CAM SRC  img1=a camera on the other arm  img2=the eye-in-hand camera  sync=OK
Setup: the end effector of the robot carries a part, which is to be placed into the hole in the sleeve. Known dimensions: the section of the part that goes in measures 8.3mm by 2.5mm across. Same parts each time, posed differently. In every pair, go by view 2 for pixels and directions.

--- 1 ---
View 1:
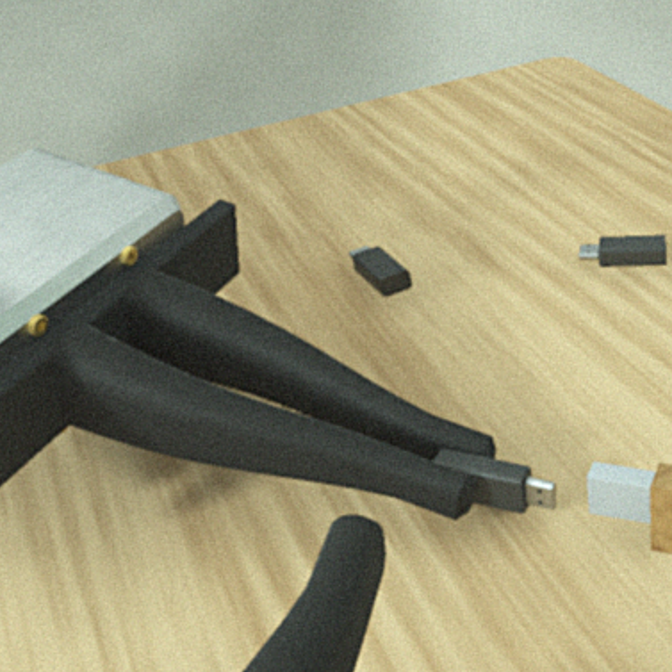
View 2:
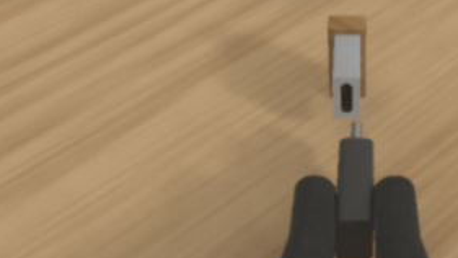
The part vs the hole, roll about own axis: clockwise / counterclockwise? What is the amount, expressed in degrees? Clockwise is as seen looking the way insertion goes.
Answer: 0 degrees
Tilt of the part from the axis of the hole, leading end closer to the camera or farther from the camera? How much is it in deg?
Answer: 2 degrees farther
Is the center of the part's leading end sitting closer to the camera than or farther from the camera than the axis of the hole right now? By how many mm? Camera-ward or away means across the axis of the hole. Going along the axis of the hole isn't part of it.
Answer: 2.6 mm farther
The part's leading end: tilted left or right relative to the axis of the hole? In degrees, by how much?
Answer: 1 degree right
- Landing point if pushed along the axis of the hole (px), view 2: (357, 107)
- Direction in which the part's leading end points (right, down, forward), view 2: [0.02, -0.66, 0.75]

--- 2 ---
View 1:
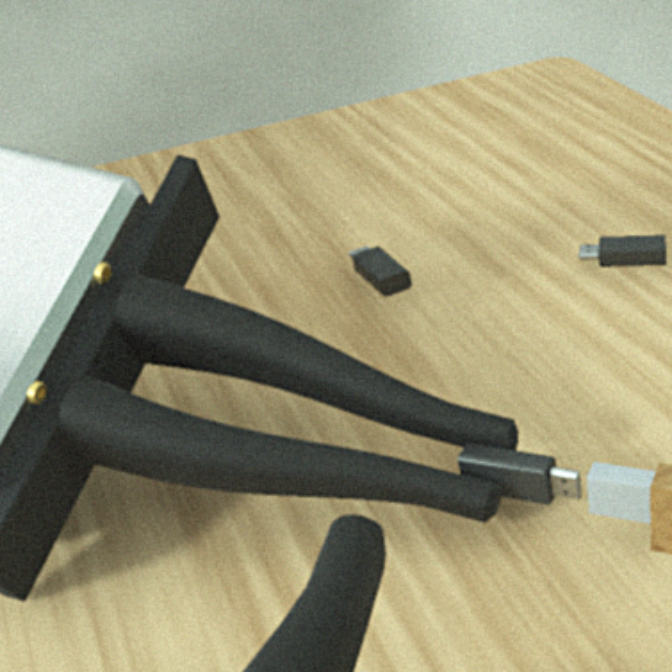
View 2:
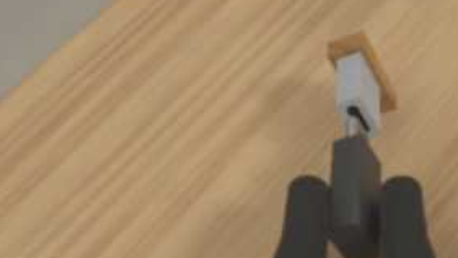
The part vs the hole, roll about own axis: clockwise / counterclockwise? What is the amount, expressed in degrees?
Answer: 1 degree counterclockwise
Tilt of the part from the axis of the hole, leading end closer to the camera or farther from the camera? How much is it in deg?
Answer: 3 degrees closer
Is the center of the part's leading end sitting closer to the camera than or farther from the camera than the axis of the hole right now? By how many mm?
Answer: 0.0 mm
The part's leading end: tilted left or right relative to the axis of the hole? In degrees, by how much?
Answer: 2 degrees right
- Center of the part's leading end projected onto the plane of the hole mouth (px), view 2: (358, 119)
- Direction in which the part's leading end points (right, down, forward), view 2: [0.03, -0.72, 0.69]

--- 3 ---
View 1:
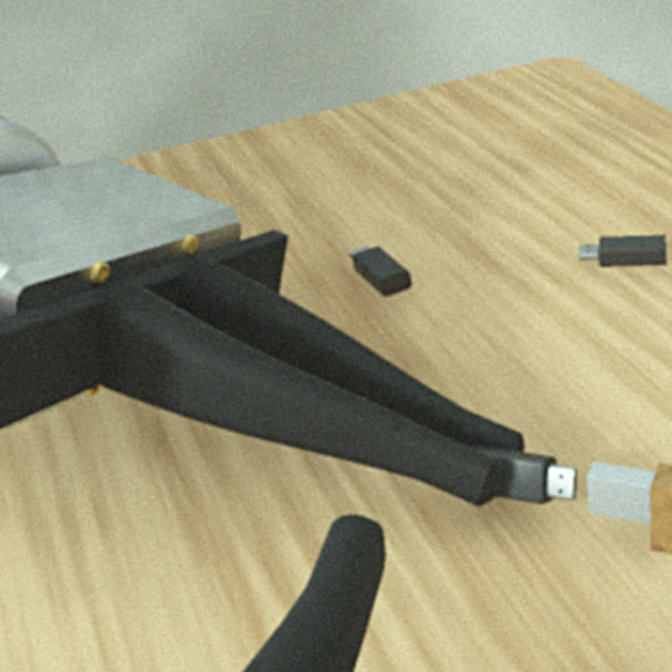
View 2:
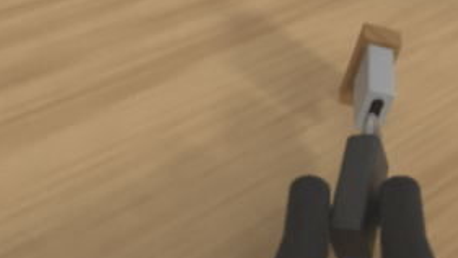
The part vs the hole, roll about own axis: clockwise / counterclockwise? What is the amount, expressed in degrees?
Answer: 29 degrees counterclockwise
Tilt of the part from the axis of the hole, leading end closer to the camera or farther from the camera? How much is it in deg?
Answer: 5 degrees closer
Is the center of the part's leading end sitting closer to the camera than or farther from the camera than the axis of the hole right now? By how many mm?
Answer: 0.1 mm closer
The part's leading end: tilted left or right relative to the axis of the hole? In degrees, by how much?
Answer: 9 degrees right
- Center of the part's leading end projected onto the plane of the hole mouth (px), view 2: (373, 112)
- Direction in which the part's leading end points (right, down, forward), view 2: [0.16, -0.75, 0.64]
